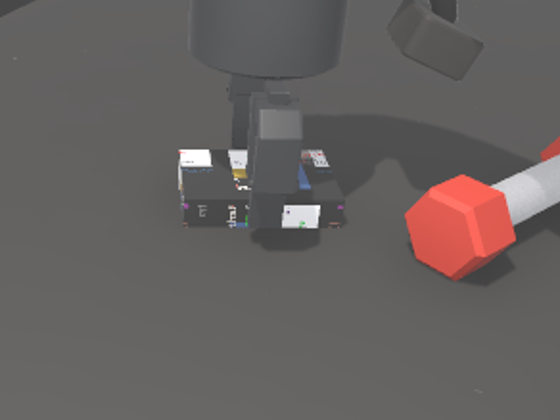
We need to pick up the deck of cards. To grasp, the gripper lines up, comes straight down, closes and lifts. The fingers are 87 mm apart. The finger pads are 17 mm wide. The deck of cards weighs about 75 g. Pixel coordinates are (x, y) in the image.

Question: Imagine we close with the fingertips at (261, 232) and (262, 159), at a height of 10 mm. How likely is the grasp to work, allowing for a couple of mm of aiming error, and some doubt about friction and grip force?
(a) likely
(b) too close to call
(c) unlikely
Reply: b
